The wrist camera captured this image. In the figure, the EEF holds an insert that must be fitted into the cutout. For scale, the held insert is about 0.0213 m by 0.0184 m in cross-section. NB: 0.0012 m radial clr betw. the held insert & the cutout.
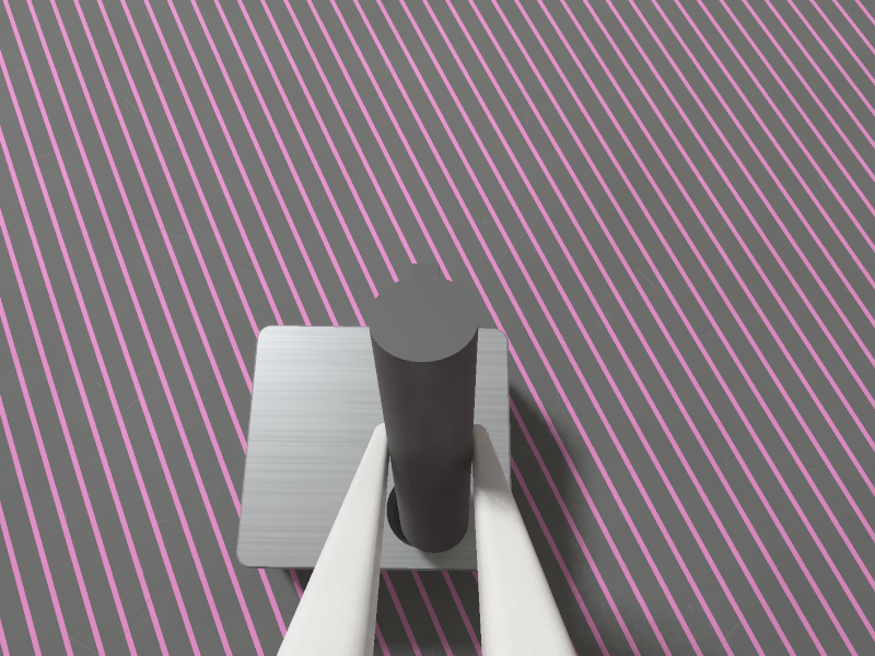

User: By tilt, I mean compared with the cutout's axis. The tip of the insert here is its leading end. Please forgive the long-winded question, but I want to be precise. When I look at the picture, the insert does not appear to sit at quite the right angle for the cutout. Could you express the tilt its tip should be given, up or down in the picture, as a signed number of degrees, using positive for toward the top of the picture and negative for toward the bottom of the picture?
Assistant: +20°

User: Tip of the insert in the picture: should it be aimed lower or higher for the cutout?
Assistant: higher

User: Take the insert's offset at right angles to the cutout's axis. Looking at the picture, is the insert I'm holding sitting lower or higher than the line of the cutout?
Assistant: lower

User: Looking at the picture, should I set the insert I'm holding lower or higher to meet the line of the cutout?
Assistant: higher

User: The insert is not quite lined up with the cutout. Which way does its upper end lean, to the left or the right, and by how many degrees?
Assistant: To the left, 2°
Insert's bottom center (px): (434, 519)
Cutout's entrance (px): (424, 509)
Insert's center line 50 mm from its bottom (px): (429, 426)
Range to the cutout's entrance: 19.1 cm
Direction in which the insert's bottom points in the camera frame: [0.02, 0.61, 0.79]

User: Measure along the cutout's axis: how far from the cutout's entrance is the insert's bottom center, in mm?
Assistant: Can't tell exactly from nearly end-on: roughly 0 to 9 mm. A side view would settle it.
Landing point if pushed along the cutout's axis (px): (434, 519)
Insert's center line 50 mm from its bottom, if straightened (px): (436, 512)
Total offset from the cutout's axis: 4.0 mm
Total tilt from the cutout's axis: 21°
